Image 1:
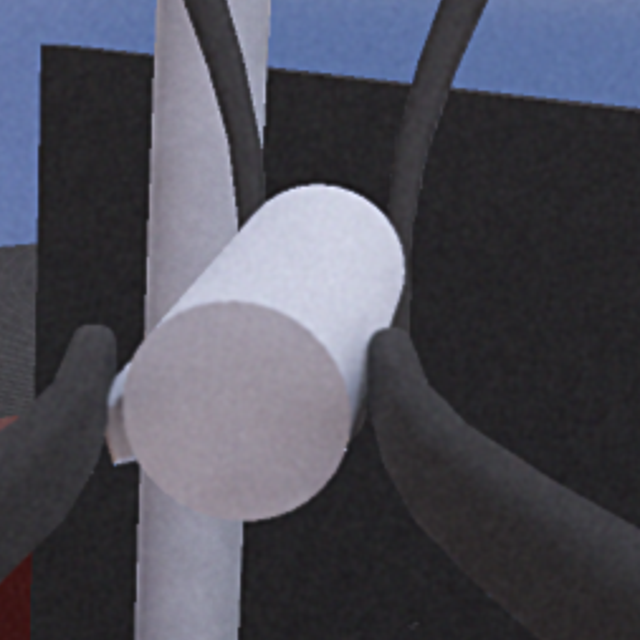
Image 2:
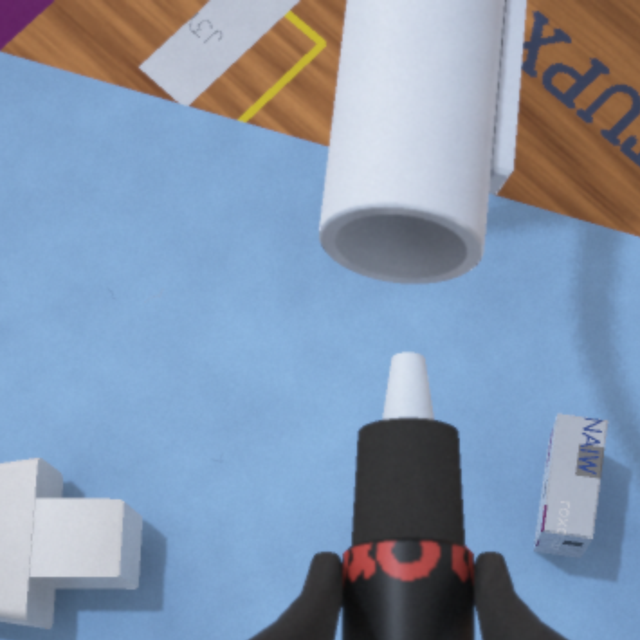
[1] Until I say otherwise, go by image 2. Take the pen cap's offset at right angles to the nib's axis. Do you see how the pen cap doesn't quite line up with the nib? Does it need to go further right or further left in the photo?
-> It needs to go further right.

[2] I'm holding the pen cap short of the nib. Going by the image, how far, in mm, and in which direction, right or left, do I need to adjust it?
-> 0.9 mm, right

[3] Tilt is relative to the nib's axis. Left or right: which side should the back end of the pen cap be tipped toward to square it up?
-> Left

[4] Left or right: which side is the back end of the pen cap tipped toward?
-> Right

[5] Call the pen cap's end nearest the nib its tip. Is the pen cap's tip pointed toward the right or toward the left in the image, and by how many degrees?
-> Toward the left, 5°

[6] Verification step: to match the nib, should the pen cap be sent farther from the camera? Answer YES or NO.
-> YES

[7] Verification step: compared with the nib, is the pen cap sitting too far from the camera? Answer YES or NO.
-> NO
